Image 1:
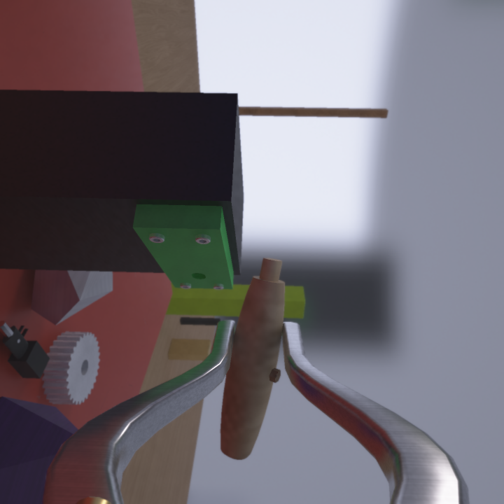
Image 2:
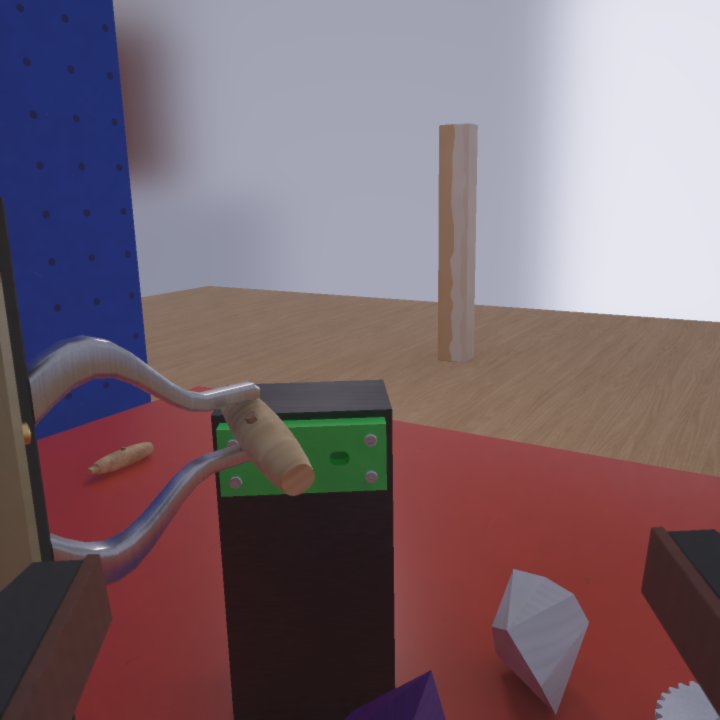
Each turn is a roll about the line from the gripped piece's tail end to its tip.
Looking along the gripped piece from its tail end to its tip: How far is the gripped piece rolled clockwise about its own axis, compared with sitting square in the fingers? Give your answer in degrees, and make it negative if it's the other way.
-27

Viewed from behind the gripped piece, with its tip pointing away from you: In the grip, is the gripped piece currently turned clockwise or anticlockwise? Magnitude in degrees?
anticlockwise, 27°
